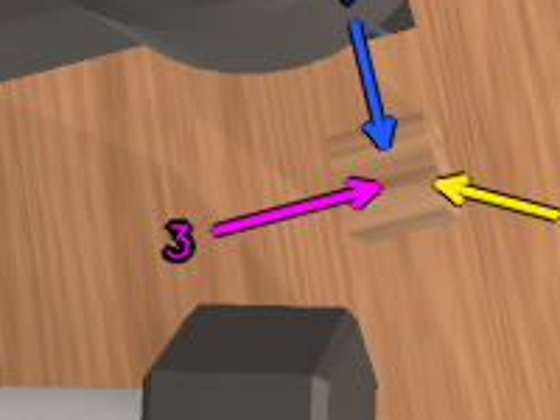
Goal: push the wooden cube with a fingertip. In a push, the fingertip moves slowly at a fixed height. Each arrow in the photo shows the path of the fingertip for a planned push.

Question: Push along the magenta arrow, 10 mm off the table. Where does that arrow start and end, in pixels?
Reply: From (216, 230) to (374, 188)

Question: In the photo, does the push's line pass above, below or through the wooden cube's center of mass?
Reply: Through it

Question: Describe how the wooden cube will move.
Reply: It slides along with almost no turn.
